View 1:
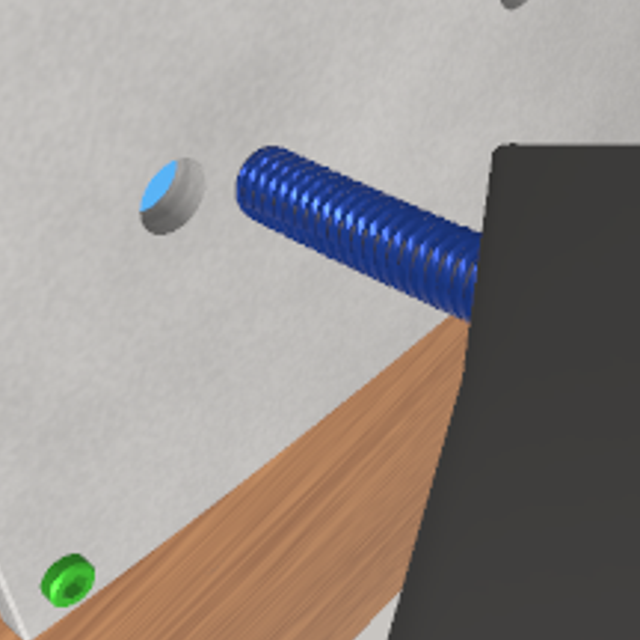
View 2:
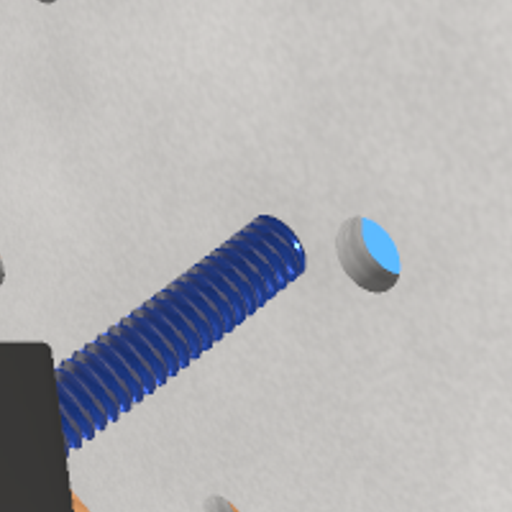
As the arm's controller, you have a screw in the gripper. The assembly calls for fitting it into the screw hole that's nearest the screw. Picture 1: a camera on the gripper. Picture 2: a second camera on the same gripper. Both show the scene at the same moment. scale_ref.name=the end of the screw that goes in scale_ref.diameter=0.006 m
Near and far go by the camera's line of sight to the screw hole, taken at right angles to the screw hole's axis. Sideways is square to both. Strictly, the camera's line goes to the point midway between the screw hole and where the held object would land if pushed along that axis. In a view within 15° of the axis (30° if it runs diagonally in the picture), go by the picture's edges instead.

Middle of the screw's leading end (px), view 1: (263, 181)
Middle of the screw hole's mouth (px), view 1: (173, 196)
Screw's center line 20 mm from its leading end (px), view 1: (463, 272)
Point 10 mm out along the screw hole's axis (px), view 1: (266, 262)
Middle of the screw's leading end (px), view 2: (281, 244)
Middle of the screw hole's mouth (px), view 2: (367, 255)
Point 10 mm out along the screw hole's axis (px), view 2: (282, 310)
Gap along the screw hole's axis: 4.4 mm
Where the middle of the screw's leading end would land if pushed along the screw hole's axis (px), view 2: (317, 222)
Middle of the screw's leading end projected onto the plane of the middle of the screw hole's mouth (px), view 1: (224, 155)

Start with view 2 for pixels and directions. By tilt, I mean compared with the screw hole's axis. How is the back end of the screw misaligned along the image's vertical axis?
Tilted down

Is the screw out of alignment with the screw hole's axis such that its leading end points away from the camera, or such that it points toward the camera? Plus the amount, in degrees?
Toward, 10 degrees

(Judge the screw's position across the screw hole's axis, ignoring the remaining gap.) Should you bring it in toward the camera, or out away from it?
In toward the camera

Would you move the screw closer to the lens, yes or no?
Yes

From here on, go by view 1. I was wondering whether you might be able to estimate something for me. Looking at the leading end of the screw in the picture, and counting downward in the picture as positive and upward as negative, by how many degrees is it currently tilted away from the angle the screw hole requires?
+5°

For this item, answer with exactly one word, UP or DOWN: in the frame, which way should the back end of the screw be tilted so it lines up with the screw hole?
DOWN
